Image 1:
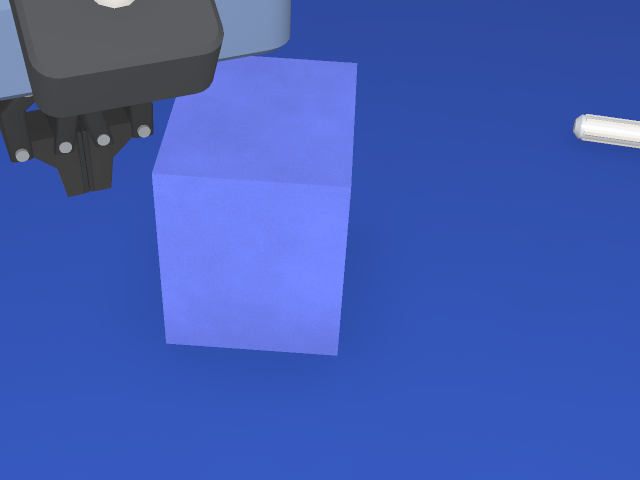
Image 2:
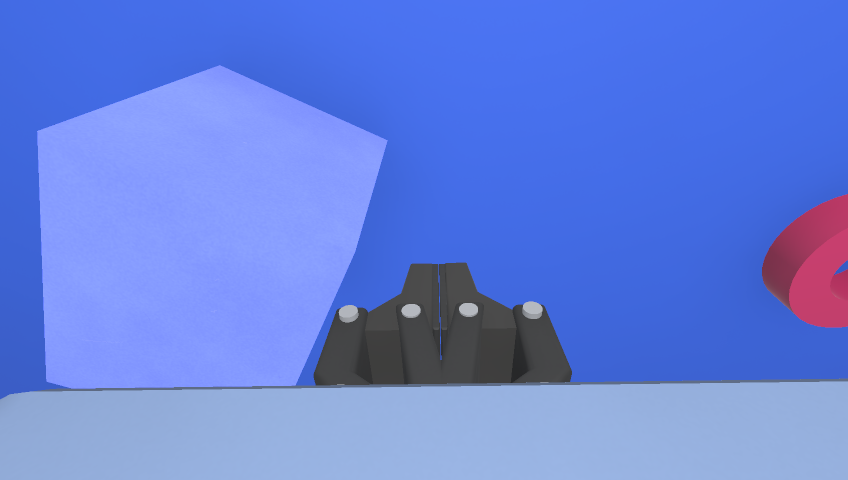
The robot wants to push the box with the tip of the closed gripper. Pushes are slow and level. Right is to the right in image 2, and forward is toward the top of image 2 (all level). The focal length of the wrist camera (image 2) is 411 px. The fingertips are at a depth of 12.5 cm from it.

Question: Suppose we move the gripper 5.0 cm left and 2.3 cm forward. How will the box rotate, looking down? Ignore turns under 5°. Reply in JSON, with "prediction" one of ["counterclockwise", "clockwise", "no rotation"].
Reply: {"prediction": "counterclockwise"}

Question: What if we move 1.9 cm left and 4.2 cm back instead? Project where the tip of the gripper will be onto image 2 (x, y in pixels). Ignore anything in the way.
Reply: (382, 380)

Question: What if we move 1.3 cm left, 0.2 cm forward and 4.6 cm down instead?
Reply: (405, 212)

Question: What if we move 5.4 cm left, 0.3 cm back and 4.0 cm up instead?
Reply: (204, 406)

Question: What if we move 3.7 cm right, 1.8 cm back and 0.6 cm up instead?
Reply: (557, 349)

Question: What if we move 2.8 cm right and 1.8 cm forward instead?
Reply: (541, 239)

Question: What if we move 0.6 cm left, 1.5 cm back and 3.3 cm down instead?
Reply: (422, 266)

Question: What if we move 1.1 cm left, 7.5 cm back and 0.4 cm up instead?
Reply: (406, 448)

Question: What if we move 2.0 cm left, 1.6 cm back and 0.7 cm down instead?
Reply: (380, 313)
